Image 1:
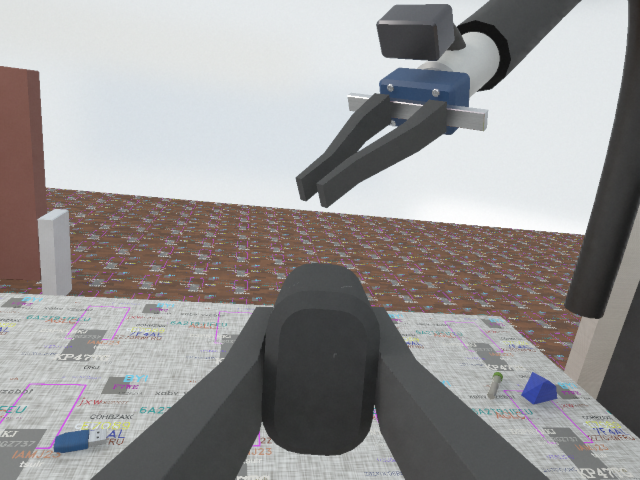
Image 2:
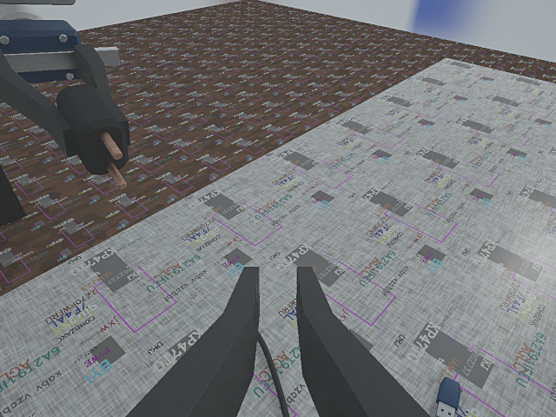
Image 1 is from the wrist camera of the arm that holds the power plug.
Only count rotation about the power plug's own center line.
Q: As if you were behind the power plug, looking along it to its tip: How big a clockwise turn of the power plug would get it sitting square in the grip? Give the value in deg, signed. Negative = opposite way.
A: -4
